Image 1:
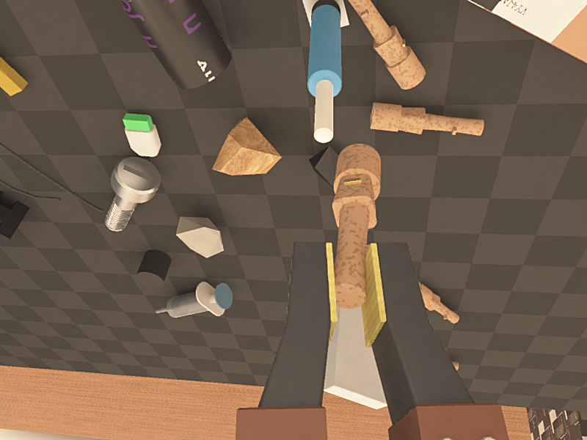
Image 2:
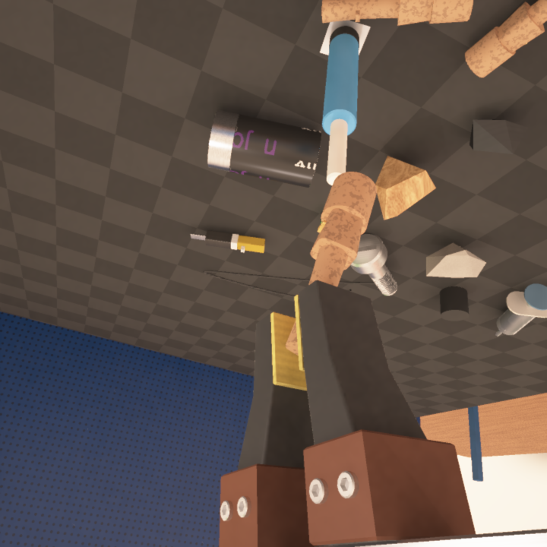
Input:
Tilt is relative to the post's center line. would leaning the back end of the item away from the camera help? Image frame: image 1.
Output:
yes
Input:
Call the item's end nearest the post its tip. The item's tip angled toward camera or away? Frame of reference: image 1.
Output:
away
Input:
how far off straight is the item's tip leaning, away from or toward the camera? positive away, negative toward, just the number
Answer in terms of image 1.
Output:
+11°
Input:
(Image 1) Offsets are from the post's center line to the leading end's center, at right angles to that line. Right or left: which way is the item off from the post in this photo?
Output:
It's off to the right.
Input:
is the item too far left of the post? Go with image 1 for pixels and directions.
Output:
no
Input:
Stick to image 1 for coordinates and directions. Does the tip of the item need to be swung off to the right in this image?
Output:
No.
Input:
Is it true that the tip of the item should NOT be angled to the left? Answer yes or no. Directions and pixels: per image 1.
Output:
no
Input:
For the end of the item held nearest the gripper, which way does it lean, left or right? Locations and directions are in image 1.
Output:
left
